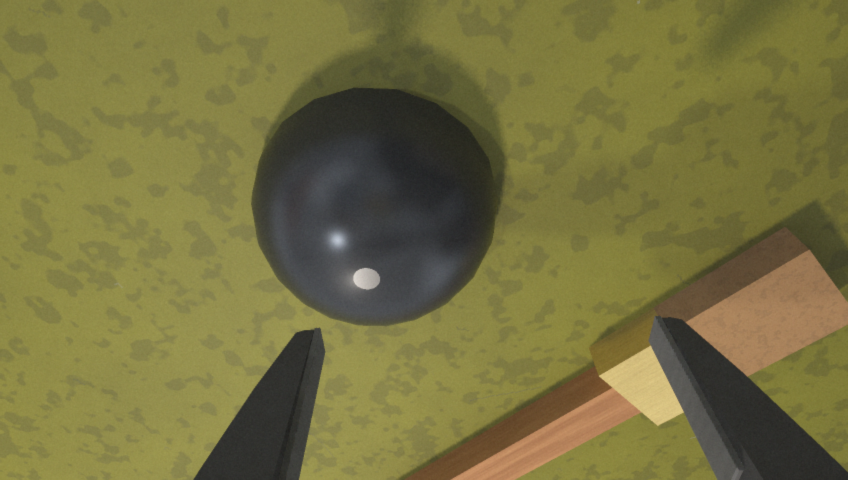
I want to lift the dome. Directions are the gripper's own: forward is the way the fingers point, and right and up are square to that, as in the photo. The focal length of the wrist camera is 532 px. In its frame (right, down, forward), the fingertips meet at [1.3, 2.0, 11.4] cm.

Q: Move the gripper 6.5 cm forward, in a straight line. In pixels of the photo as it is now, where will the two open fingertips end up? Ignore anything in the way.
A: [355, 193] and [576, 184]

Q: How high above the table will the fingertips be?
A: -1.5 cm

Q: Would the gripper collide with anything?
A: Yes

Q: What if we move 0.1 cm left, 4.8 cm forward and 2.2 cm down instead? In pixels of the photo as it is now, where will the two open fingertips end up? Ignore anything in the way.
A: [354, 283] and [579, 274]

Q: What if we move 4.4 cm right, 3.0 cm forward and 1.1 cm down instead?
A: [506, 285] and [766, 275]
